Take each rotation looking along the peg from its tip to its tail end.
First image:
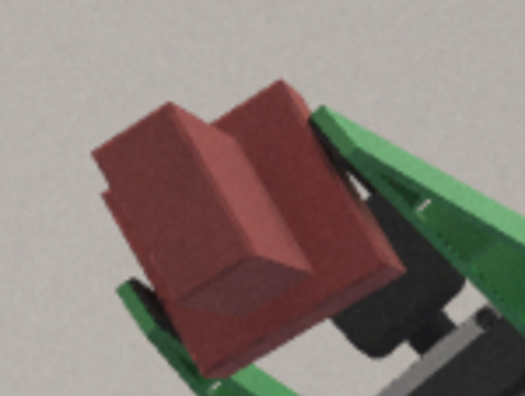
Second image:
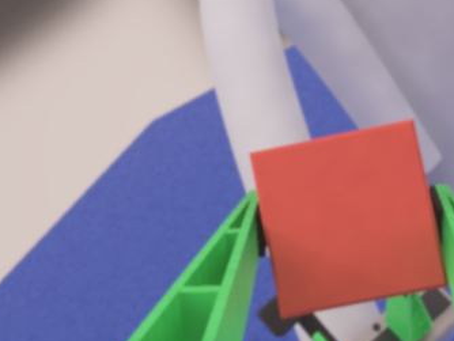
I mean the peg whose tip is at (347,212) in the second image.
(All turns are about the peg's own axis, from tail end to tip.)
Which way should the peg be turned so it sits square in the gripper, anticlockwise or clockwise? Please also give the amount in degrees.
anticlockwise, 10.0 degrees
